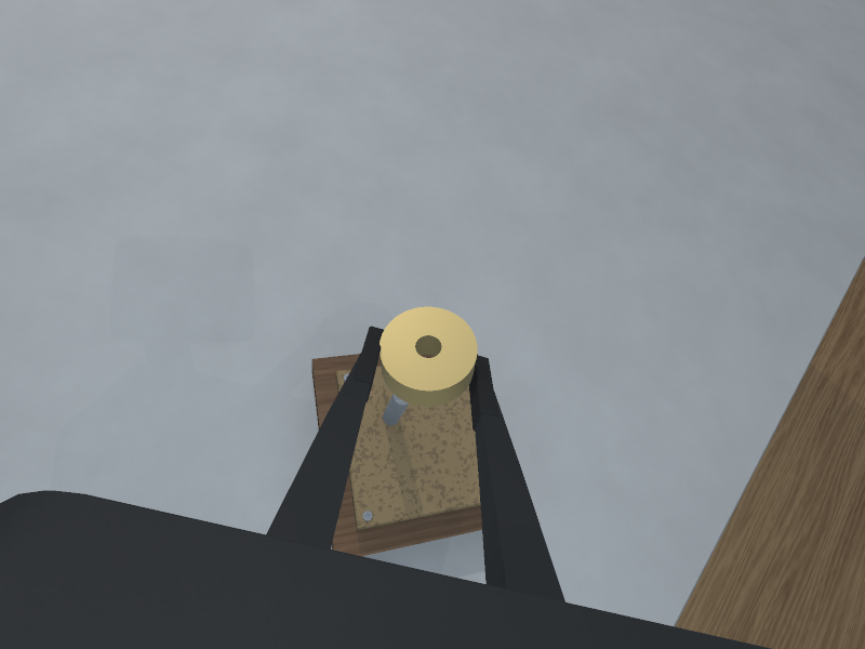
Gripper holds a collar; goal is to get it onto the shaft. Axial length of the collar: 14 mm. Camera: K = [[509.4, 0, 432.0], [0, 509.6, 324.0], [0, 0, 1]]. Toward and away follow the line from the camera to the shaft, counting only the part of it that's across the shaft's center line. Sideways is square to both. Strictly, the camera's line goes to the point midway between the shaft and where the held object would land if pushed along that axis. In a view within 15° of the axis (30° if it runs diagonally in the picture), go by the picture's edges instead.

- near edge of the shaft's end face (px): [398, 403]
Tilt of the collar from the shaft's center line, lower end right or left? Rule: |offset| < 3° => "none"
right
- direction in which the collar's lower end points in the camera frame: [-0.03, 0.56, 0.83]
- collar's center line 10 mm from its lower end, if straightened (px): [433, 355]
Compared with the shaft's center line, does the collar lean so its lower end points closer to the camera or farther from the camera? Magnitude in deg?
closer, 2.5°
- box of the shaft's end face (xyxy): [393, 386, 411, 404]
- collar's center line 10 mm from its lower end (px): [428, 351]
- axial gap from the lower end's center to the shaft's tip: 47 mm
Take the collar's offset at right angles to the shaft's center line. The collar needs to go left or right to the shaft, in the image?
Left
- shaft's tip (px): [402, 395]
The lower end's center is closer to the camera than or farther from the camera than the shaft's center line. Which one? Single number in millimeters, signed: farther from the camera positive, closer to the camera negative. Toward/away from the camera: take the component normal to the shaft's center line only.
0
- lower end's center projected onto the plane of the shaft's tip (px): [407, 399]
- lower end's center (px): [427, 364]
